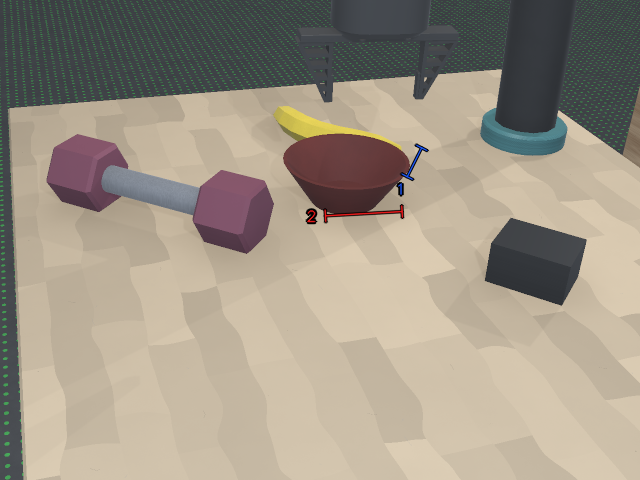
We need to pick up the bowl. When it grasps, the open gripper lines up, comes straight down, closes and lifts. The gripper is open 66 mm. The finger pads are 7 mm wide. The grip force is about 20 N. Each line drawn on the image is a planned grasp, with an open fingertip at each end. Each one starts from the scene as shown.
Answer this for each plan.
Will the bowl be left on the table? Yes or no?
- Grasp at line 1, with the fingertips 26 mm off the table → Yes
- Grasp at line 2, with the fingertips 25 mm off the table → Yes
